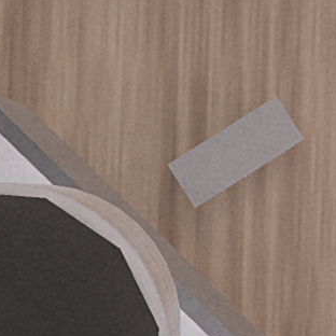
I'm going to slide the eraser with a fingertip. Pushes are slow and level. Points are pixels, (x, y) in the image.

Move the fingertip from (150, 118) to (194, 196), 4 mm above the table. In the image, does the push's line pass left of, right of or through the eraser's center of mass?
Left of it

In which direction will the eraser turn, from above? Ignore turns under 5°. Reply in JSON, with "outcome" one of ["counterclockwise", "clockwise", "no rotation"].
{"outcome": "counterclockwise"}
